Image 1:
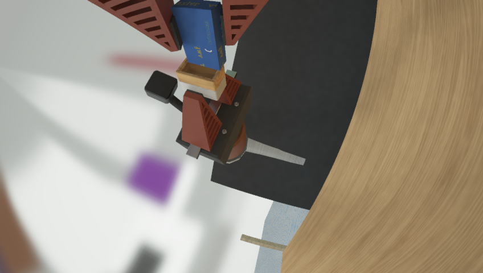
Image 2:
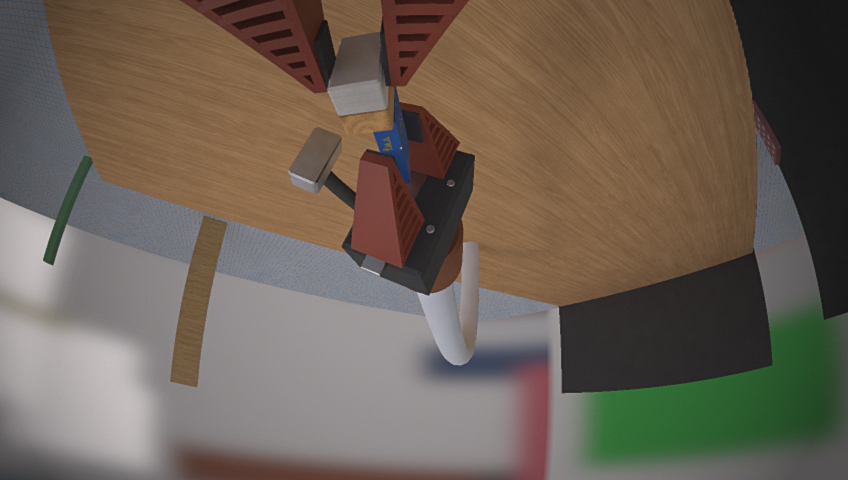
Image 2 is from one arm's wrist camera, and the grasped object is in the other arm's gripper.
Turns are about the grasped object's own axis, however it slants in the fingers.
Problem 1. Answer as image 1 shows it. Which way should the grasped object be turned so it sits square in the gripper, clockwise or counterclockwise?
Counterclockwise

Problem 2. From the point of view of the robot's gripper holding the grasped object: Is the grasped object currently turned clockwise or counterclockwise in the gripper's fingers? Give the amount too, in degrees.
Clockwise, 26°

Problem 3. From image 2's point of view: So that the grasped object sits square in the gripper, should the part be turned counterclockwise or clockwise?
Clockwise

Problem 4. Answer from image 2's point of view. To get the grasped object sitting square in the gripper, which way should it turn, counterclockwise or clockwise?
Clockwise
